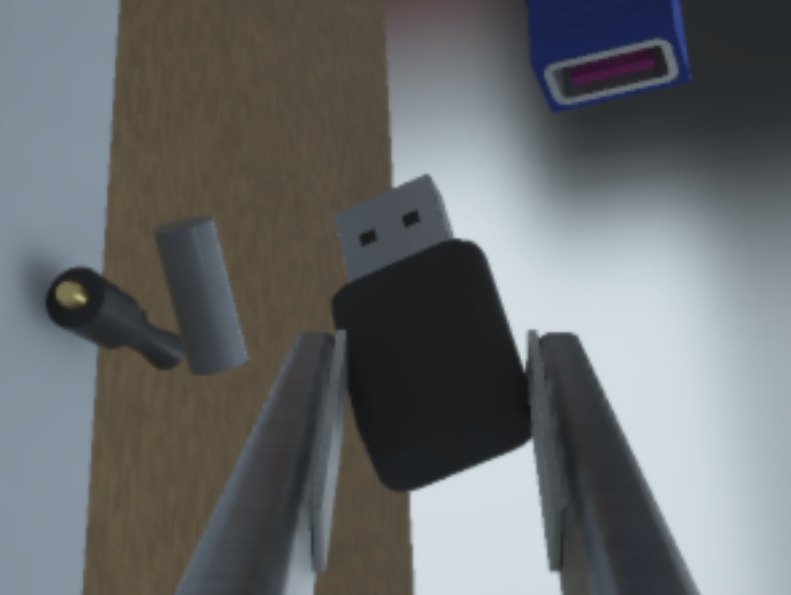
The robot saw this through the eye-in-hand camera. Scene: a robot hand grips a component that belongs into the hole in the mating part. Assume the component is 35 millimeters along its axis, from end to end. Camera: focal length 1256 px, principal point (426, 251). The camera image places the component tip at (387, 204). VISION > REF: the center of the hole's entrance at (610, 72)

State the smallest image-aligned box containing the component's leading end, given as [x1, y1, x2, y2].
[332, 171, 441, 236]

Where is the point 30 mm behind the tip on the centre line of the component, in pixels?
(445, 415)

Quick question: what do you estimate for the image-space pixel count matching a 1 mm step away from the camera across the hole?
6.0

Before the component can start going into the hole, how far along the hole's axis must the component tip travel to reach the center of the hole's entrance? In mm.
14 mm

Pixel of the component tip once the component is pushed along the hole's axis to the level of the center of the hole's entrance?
(391, 115)

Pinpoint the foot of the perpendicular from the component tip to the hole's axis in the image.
(619, 163)

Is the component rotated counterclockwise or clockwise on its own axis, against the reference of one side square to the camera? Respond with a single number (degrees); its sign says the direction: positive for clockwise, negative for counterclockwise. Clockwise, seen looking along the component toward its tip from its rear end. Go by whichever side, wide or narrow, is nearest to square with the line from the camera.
-13

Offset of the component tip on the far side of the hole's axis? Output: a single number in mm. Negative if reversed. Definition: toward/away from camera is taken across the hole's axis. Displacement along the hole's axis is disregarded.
6

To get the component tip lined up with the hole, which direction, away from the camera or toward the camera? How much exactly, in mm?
Toward, 6 mm

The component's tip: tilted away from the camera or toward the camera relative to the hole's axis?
Away

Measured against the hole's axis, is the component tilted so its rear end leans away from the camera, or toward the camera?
Toward

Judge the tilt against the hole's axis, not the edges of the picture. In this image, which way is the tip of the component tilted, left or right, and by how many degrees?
Left, 14 degrees

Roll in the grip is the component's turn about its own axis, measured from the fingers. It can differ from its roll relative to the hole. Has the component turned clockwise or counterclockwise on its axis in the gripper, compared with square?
Counterclockwise

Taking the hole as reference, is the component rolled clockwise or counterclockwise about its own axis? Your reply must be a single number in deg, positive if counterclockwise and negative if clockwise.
1

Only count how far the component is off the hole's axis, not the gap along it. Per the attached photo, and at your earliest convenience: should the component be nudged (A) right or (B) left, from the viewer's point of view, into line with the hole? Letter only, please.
A

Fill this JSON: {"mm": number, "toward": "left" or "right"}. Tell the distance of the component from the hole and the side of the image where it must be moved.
{"mm": 26, "toward": "right"}
